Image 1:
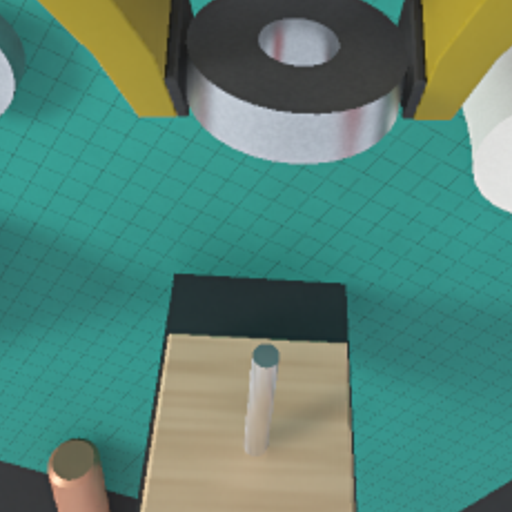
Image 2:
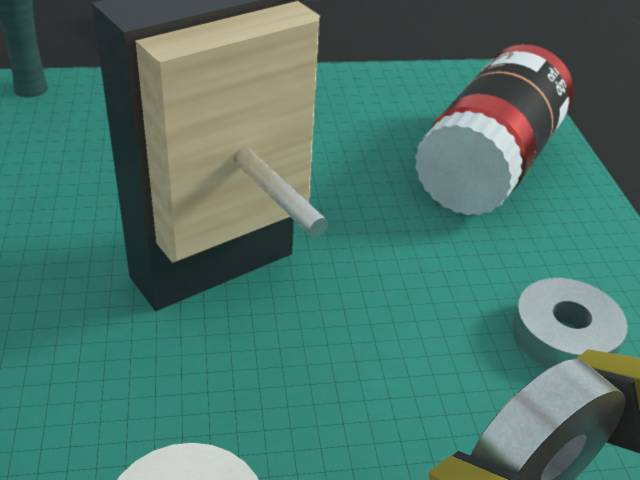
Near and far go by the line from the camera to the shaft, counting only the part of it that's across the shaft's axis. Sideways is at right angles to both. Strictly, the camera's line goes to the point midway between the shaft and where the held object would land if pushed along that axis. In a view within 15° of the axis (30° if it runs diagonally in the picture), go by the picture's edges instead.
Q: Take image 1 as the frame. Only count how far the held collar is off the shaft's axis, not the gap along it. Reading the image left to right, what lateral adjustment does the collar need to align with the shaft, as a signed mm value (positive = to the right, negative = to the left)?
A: +0.7 mm
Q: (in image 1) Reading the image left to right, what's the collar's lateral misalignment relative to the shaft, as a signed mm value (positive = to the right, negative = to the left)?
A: -0.7 mm
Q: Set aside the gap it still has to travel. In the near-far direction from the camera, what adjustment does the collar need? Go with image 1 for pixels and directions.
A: Move it nearer the camera.
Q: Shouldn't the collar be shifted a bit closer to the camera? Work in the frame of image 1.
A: Yes
